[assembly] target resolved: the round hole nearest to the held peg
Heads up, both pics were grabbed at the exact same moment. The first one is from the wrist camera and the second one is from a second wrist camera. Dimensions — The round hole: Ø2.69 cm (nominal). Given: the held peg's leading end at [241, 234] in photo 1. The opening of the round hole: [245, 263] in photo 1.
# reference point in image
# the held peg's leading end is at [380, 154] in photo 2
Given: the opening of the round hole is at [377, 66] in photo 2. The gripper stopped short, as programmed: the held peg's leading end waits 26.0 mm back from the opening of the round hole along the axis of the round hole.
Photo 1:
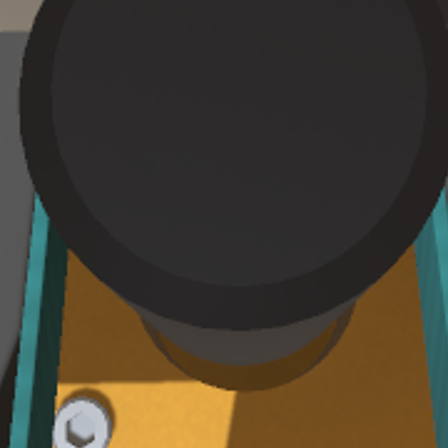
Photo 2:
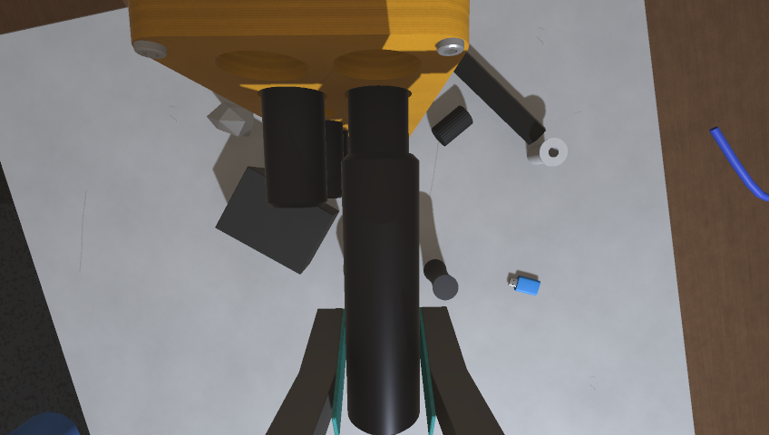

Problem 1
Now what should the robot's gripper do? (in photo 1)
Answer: It's lined up and straight, so push it straight in.
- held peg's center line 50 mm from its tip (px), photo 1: [240, 170]
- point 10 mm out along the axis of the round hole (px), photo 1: [245, 255]
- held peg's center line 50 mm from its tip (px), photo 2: [382, 310]
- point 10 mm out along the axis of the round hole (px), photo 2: [377, 101]
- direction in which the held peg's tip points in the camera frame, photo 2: [-0.01, -0.99, -0.11]
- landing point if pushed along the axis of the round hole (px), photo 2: [378, 67]
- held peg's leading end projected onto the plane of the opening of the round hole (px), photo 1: [241, 255]
